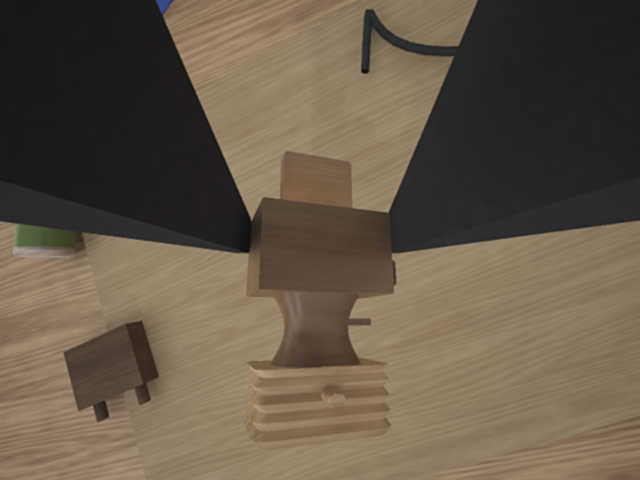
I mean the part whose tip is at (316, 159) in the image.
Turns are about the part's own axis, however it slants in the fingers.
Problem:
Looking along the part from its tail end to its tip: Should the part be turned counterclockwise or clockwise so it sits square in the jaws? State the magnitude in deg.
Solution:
counterclockwise, 19 degrees
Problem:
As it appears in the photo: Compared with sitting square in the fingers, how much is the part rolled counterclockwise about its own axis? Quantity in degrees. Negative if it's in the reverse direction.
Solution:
-19
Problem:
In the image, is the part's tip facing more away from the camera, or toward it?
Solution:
away
